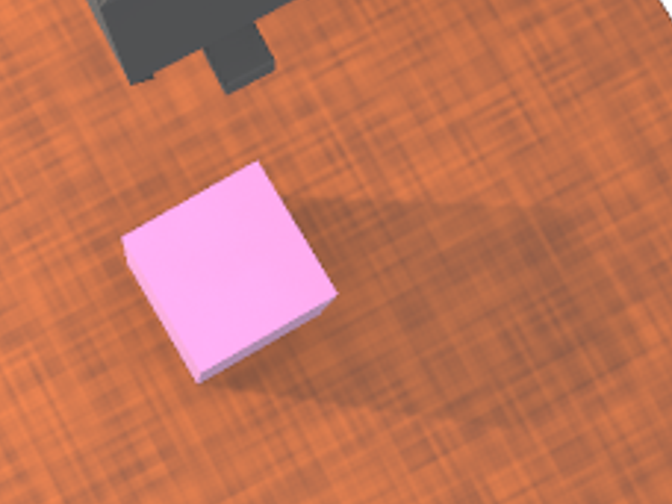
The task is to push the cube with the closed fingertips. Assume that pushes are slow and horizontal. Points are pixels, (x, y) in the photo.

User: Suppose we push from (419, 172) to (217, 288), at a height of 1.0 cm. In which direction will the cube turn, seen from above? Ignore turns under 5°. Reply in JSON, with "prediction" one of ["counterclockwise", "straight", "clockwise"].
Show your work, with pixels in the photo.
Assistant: In the photo, it goes mostly left.
The center of mass is at (226, 277). Projected to the push's height, it's at (224, 283).
The push's line passes through the center of mass.
Pushing left, through the center of mass, slides it with almost no turn.
Answer: {"prediction": "straight"}
